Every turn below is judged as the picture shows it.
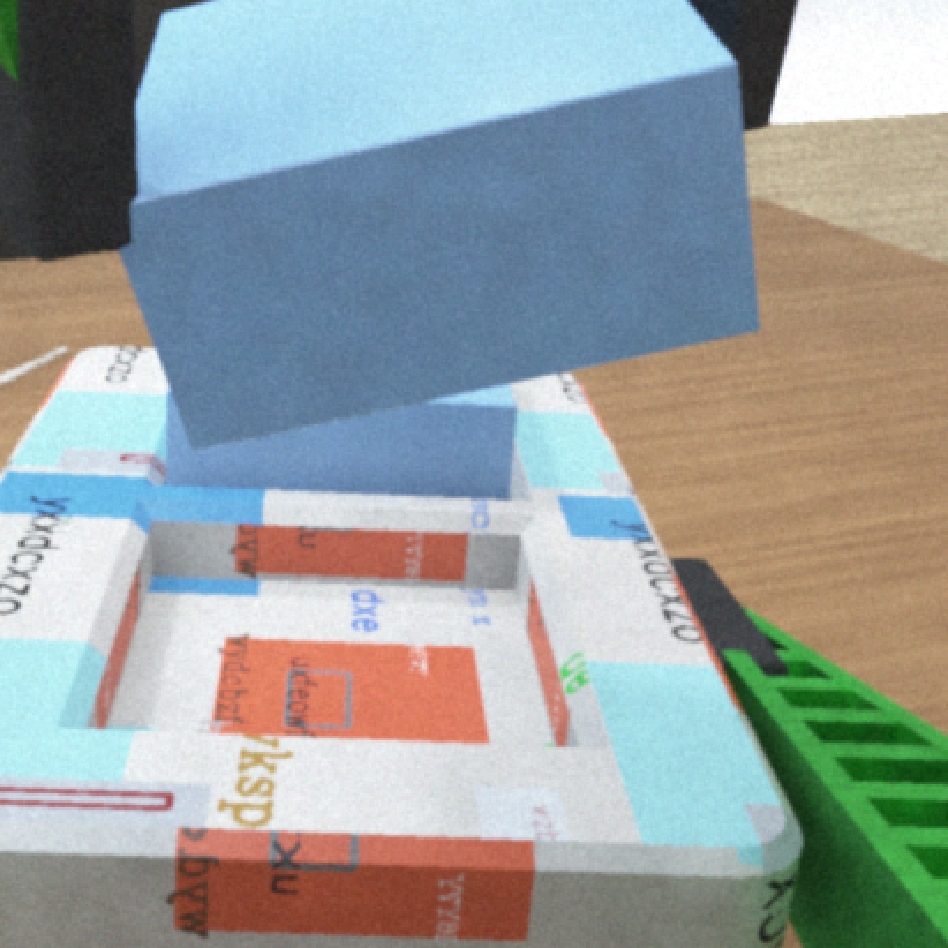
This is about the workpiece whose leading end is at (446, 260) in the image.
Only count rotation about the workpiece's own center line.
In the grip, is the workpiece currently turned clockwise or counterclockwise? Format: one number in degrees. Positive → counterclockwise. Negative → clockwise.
-30
